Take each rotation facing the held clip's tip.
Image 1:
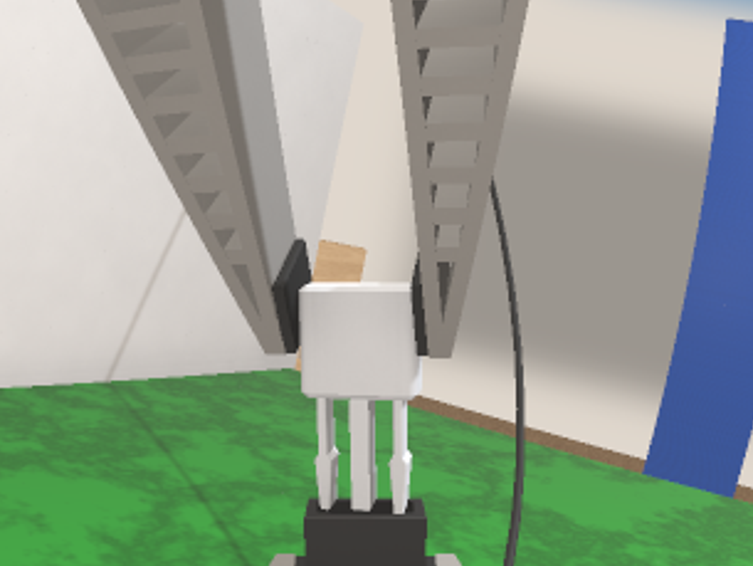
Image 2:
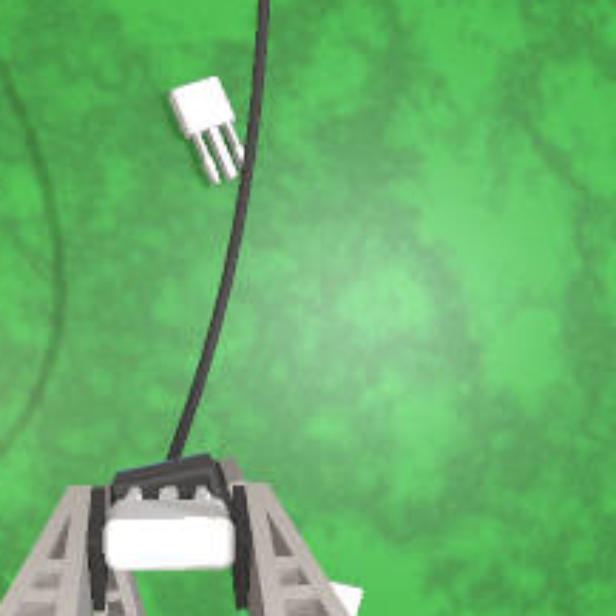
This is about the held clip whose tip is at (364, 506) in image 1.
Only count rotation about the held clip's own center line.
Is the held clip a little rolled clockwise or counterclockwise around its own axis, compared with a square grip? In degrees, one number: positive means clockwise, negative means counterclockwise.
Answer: 0
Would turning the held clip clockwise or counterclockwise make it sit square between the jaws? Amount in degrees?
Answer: 0°
